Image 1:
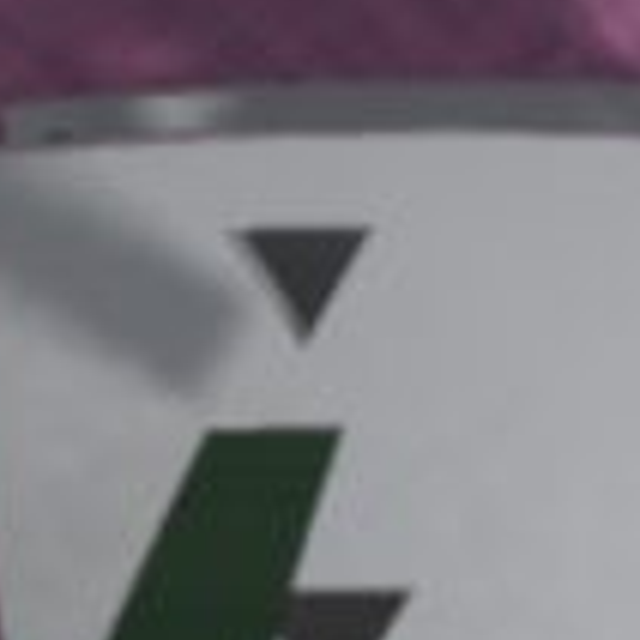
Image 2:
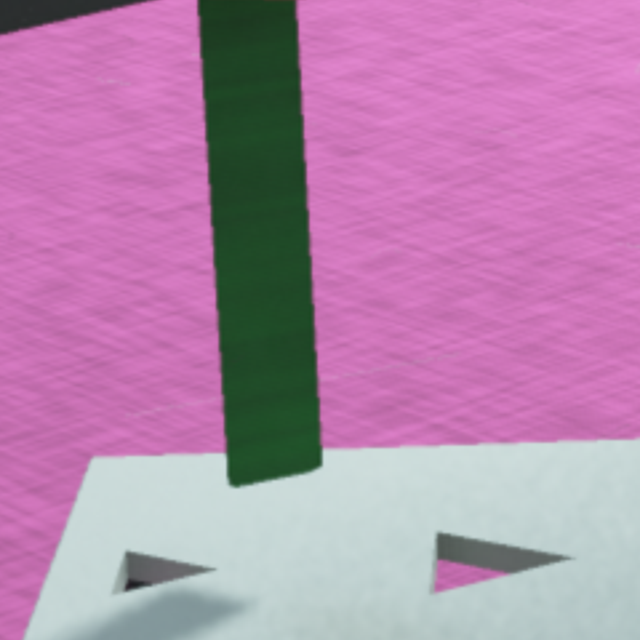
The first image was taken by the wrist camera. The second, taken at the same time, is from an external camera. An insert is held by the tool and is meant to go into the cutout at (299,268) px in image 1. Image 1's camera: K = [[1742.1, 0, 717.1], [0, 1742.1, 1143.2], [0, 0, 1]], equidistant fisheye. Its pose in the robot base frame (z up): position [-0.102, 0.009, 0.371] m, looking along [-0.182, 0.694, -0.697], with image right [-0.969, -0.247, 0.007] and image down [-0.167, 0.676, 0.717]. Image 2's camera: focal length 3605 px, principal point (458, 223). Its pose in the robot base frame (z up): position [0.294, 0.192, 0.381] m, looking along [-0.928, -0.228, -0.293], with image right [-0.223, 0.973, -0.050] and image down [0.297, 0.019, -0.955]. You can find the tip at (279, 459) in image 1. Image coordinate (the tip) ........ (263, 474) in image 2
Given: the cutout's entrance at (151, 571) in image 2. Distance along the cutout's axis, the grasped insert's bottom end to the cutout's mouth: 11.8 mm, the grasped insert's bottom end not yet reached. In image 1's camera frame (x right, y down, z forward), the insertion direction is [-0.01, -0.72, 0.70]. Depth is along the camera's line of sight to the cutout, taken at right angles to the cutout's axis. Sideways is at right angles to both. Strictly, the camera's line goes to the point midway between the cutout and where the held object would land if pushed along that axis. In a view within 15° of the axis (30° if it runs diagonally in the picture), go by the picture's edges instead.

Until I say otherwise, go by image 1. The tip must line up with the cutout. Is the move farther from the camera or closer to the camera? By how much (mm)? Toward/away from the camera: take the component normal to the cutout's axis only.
11.9 mm closer

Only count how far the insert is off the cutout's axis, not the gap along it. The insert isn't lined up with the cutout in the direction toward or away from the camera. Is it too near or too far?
Too far

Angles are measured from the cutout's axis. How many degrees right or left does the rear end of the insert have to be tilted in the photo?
2° left.

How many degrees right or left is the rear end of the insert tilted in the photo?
2° right.

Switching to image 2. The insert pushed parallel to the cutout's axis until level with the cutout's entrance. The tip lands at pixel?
(270, 568)

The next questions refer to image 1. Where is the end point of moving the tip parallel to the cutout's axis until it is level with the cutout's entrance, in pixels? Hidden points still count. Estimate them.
(305, 409)

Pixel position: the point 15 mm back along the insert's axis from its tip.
(250, 535)

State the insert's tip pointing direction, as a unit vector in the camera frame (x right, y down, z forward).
[-0.05, -0.72, 0.69]

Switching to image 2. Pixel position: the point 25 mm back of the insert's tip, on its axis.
(250, 266)

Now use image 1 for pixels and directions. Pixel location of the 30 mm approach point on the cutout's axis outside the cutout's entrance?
(218, 388)

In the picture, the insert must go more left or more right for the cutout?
More left

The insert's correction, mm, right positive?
-7.2 mm

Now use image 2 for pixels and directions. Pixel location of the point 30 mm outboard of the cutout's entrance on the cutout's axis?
(132, 329)

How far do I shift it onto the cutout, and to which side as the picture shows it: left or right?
13.8 mm to the left

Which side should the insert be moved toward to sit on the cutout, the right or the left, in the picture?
left
